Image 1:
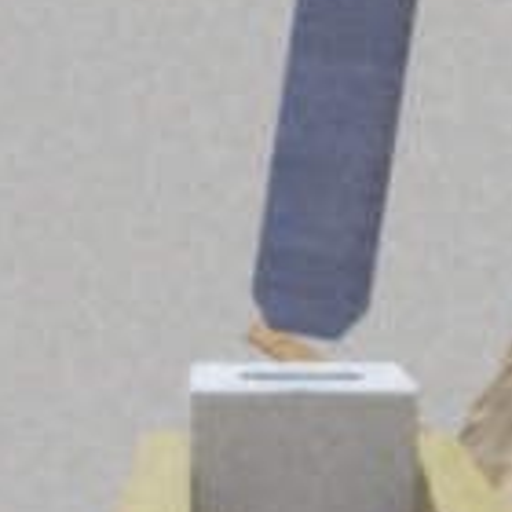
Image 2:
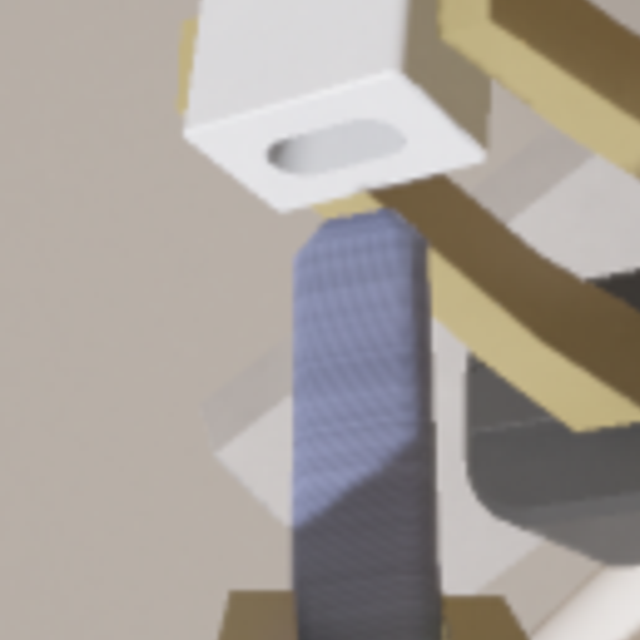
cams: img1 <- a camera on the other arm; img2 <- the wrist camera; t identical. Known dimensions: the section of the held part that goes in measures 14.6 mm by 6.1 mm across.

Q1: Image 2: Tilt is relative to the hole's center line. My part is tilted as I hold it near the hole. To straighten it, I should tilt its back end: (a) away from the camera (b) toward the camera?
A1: a
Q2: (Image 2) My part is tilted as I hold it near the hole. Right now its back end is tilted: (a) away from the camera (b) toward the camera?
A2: b
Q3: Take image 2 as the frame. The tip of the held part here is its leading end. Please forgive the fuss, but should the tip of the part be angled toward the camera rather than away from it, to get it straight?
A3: Yes
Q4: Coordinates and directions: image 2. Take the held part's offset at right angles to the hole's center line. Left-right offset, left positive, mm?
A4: -3.5 mm
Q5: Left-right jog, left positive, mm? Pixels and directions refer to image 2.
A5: 3.5 mm
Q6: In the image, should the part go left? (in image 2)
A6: Yes
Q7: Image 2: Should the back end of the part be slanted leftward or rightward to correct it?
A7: It should be slanted leftward.
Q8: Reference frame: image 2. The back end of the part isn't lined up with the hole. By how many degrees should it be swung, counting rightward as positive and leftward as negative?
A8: -5°
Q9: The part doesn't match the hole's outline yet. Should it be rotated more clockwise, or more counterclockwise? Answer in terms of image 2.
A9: It should be rotated more counterclockwise.
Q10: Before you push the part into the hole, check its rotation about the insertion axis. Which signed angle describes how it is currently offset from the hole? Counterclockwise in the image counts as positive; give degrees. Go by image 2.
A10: -16°
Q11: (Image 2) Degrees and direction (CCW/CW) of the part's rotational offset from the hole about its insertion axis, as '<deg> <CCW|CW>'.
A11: 16 CW
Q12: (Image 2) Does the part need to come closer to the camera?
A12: Yes.
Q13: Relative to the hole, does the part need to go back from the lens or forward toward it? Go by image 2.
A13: Forward toward the lens, 4.8 mm.
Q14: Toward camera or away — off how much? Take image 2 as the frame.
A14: 4.8 mm away from the camera.
